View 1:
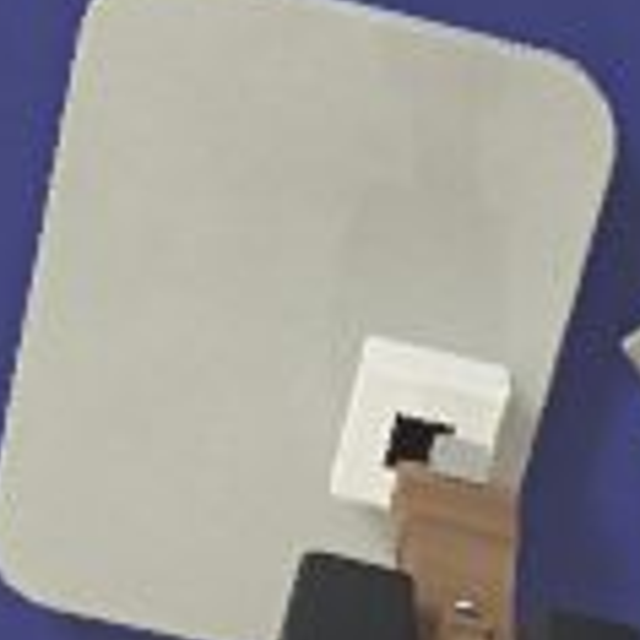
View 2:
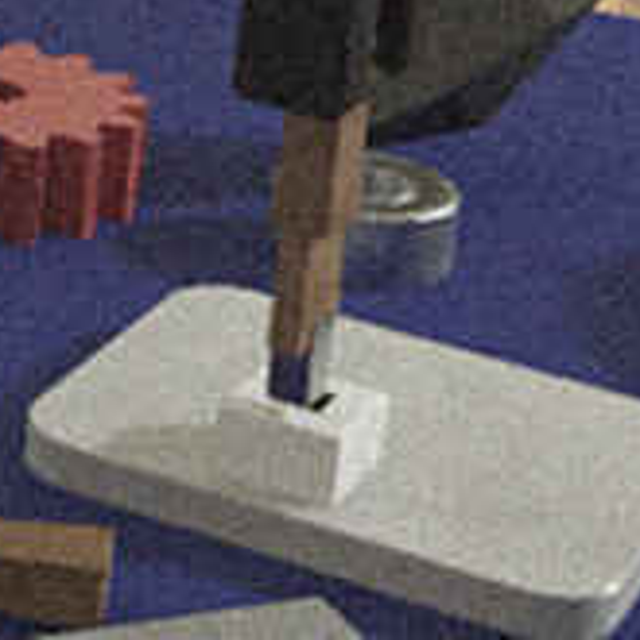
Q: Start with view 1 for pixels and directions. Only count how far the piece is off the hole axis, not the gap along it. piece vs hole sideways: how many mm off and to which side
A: 4 mm, right
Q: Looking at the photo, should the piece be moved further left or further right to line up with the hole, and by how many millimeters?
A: Further left, 4 mm
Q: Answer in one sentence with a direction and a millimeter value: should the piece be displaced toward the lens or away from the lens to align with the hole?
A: It should be displaced 1 mm toward the lens.
